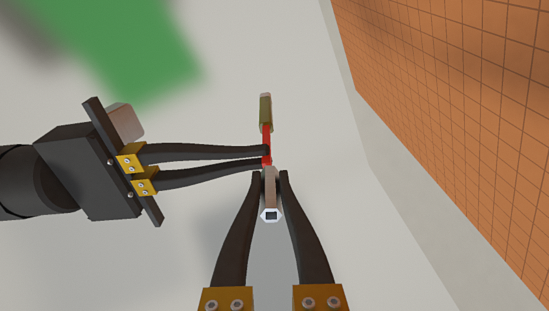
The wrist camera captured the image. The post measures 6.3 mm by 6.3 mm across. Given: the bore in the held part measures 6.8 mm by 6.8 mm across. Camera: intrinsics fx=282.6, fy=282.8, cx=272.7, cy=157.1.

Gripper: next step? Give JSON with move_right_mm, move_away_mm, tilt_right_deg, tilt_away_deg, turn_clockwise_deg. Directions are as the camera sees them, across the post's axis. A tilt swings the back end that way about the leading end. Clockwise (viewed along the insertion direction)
{"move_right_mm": -1.9, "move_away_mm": 0.7, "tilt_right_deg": 0, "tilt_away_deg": 0, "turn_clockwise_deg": -9}
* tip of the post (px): [267, 166]
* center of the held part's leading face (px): [269, 171]
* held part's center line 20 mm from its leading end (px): [270, 190]
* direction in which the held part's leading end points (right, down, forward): [-0.03, -0.56, 0.83]
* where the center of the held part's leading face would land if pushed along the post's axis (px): [269, 165]
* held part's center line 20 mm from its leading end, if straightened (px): [270, 190]
